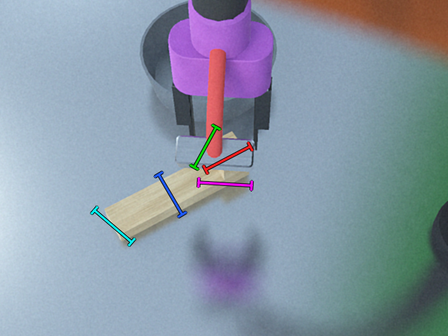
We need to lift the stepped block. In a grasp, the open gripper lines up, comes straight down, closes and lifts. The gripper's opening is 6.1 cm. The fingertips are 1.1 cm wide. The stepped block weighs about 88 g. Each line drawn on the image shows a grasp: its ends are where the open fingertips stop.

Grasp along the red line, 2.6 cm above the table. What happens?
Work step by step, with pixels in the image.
Open fingertips: [205, 169] and [250, 146]
Way in: clear.
The fingers overlap it by 1.6 cm from their tips.
Width at the pads: 3.3 cm
Once gripped, the pads press on it head-on.
Weight: about 88 g
Center of mass: [189, 183], 5.2 cm horizontally from the middle of where it's gripped
The pads can hold that.
Answer: It's held firmly, and lifts cleanly.
